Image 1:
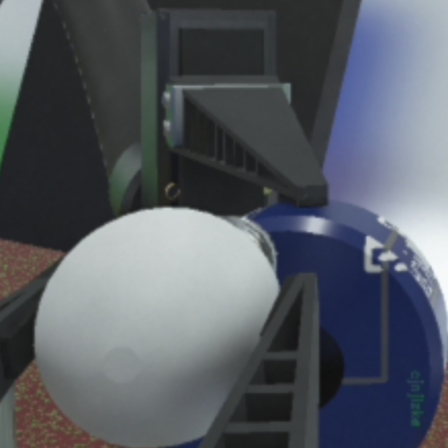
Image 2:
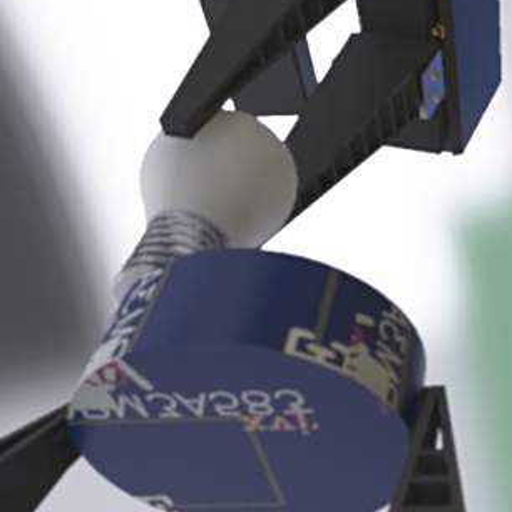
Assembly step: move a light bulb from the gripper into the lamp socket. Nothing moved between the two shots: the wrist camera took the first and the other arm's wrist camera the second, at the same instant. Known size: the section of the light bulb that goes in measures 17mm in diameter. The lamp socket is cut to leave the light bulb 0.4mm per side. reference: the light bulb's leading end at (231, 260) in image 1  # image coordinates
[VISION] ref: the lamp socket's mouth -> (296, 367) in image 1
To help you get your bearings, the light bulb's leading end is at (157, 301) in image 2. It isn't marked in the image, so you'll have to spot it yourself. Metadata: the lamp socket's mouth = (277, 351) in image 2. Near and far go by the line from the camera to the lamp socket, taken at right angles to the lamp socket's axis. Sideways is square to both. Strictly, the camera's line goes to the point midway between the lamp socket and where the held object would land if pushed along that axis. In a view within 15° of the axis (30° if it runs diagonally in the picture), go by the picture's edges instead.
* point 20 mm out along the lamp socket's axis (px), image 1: (270, 408)
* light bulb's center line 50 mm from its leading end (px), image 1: (130, 356)
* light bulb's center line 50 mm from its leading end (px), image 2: (237, 148)
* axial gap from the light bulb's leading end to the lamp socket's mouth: 4 mm
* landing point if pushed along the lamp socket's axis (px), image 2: (150, 316)
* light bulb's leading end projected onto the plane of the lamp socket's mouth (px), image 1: (236, 255)
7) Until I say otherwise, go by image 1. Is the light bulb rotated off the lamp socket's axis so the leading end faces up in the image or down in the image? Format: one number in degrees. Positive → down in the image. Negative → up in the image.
-1
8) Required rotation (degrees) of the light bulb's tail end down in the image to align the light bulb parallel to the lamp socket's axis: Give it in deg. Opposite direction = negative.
-1
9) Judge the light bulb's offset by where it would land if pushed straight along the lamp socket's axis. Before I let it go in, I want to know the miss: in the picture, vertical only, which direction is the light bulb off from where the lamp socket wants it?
Up
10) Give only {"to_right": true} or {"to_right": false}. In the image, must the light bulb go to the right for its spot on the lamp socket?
{"to_right": true}
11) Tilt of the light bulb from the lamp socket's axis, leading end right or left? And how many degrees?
left, 1°
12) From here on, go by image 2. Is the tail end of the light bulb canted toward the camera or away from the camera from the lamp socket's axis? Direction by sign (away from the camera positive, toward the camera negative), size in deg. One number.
0
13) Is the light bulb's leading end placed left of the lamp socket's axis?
yes
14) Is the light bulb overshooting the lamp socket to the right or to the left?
left
